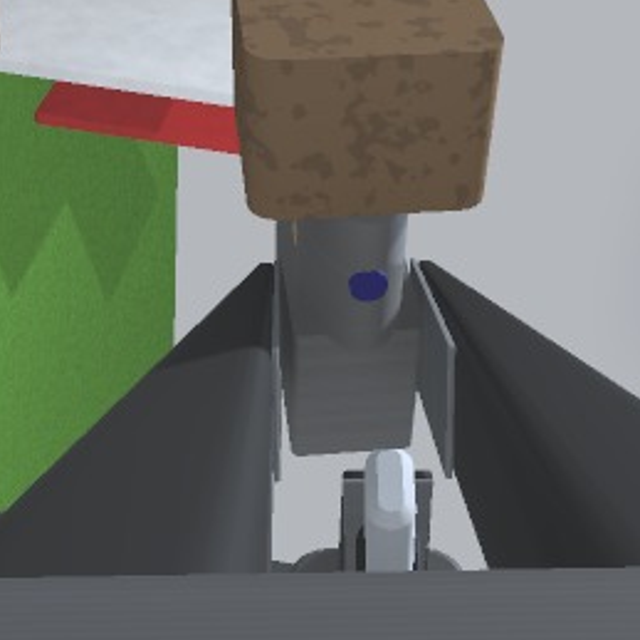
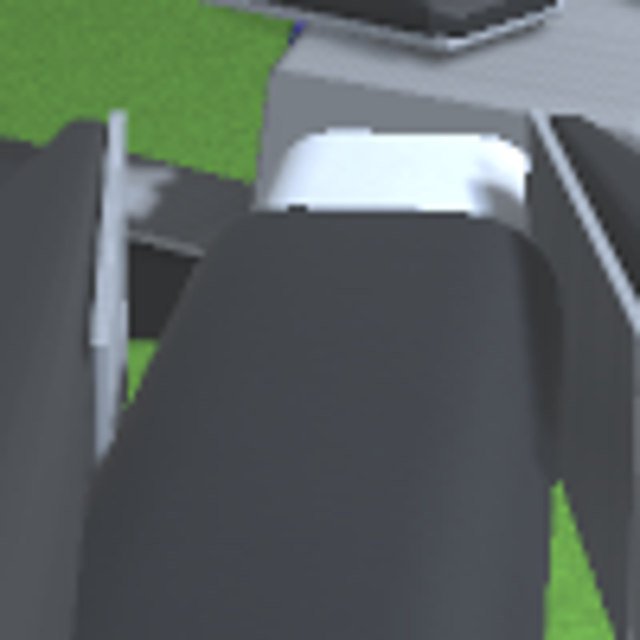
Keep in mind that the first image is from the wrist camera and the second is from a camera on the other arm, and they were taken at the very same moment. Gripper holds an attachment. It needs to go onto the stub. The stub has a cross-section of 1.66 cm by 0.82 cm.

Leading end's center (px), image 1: (340, 390)

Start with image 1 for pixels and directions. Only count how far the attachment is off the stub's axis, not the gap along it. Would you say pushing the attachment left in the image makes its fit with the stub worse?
Yes

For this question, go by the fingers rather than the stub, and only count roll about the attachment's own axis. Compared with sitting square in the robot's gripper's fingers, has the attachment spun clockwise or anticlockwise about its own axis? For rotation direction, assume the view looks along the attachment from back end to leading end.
Anticlockwise

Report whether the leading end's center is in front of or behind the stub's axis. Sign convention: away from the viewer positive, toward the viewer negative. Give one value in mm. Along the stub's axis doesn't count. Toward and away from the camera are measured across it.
+0.4
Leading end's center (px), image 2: (437, 219)
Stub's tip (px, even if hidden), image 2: (407, 190)

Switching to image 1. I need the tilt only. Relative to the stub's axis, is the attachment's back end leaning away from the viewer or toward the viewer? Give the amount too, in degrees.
Away, 5 degrees

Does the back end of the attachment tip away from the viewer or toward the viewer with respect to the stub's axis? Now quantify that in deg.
Away, 5 degrees
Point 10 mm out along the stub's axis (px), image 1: (391, 442)

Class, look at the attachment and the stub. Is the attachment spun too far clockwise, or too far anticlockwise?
anticlockwise

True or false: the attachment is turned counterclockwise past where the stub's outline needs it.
True
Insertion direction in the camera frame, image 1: [0.03, 0.73, 0.69]
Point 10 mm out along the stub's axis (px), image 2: (418, 150)
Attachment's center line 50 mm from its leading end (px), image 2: (530, 32)
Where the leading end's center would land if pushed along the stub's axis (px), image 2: (416, 315)
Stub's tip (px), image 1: (390, 479)
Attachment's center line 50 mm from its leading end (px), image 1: (354, 105)
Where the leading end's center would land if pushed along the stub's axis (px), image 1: (342, 476)

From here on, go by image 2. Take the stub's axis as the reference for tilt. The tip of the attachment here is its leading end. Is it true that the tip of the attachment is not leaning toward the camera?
Yes

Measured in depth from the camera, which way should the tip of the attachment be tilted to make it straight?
Toward the camera
